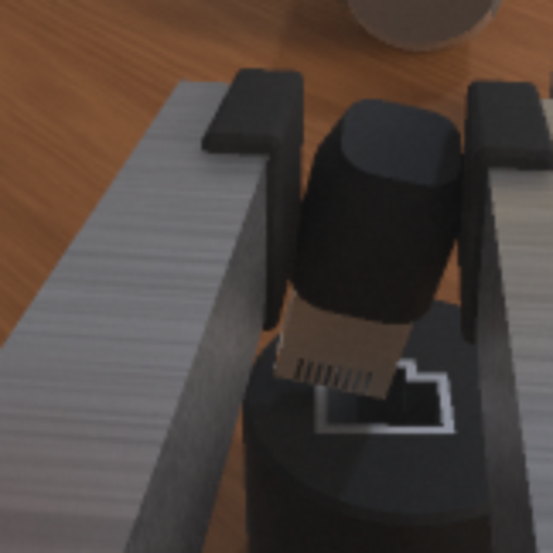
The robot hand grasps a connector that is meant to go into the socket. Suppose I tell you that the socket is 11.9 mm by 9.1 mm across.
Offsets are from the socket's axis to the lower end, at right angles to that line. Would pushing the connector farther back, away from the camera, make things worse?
Yes

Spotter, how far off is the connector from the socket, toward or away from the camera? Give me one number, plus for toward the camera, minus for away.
-1.5 mm

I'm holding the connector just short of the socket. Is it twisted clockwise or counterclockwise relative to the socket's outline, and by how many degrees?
Clockwise, 5 degrees.

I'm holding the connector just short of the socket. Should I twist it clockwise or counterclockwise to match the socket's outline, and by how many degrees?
Counterclockwise, 5 degrees.

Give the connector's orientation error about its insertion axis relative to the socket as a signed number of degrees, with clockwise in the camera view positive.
5°

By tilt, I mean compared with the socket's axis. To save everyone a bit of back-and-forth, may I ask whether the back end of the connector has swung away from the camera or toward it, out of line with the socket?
Toward

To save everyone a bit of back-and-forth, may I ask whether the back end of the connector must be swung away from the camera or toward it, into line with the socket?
Away

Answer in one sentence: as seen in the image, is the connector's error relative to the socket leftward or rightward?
Its error is leftward.

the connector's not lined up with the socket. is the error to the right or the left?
to the left

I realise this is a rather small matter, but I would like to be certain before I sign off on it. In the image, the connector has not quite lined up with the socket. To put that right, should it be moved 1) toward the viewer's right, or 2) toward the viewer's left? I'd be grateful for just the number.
1

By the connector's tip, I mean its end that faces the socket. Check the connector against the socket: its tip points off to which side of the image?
Left

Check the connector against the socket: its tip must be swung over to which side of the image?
Right

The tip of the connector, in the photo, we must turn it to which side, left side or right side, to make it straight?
right
